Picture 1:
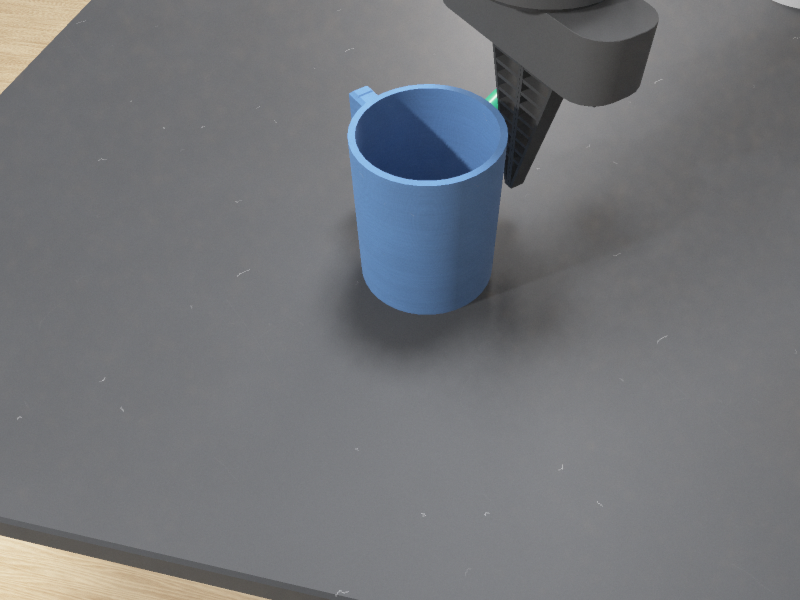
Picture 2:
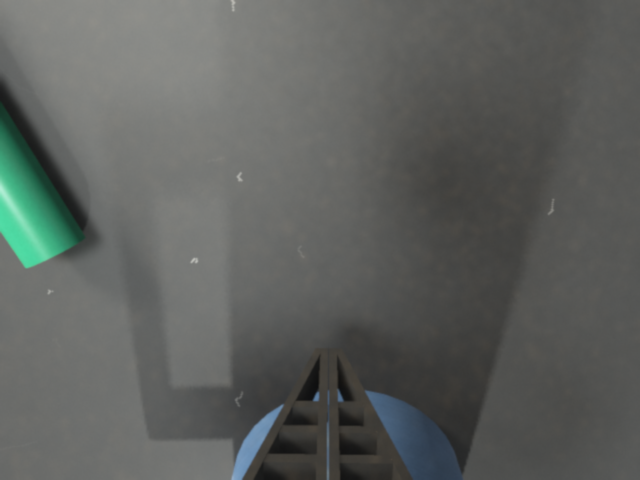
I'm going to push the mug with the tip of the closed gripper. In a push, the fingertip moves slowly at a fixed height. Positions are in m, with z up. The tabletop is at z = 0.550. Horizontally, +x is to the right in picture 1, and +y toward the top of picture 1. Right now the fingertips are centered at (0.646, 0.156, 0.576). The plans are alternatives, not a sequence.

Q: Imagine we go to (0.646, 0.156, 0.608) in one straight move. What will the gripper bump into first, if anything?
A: Nothing

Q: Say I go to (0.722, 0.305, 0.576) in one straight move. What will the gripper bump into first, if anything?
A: Nothing

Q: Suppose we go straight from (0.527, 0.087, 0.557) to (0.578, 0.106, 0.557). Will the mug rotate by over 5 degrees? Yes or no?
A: Yes
